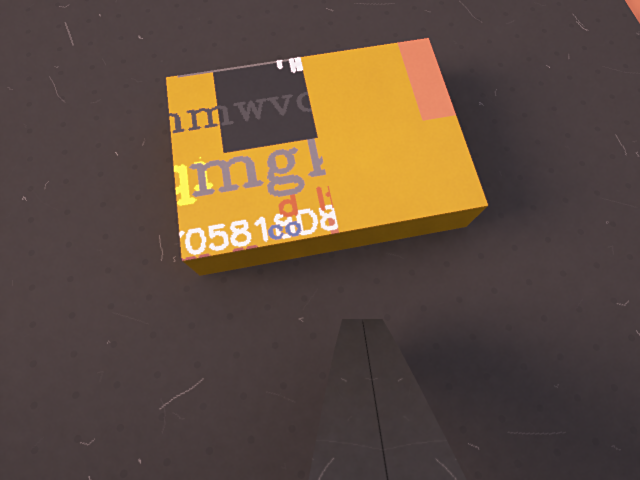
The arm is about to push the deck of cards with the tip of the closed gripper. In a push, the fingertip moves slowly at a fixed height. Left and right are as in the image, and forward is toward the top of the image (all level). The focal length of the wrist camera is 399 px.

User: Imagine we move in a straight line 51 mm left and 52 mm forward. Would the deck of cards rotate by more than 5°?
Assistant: Yes
